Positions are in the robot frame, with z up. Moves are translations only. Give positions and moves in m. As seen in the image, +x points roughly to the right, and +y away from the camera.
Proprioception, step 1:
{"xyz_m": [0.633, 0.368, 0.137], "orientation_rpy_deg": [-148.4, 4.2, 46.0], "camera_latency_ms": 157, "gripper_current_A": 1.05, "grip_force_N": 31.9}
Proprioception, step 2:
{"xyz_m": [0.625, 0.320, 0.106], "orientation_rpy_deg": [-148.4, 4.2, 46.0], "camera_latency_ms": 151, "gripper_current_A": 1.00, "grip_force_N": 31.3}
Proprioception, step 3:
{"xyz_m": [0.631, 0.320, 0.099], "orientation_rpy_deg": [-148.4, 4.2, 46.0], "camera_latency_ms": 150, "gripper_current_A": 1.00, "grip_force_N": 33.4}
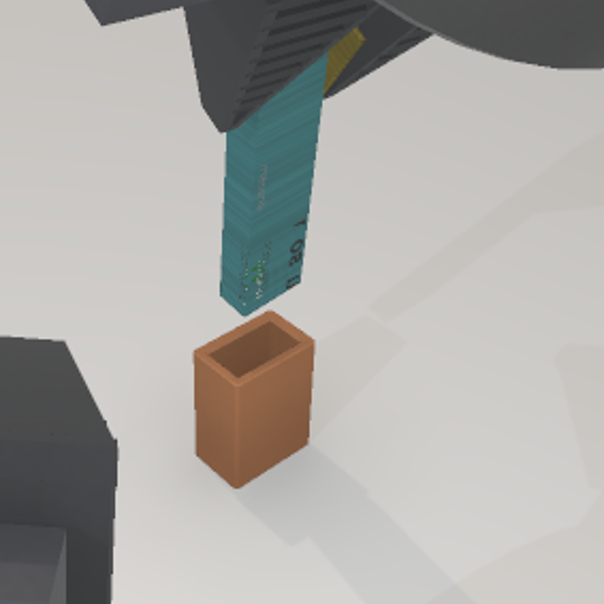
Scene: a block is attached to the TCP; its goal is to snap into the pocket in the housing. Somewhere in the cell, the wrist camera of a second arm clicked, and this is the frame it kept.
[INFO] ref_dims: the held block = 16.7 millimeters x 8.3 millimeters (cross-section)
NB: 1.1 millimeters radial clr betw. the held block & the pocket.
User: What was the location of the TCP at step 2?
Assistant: [0.625, 0.320, 0.106]

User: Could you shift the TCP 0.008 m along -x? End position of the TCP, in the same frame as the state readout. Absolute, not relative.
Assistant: [0.623, 0.320, 0.099]

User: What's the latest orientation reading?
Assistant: [-148.4, 4.2, 46.0]

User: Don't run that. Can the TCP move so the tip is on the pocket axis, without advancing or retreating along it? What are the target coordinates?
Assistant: [0.630, 0.317, 0.099]
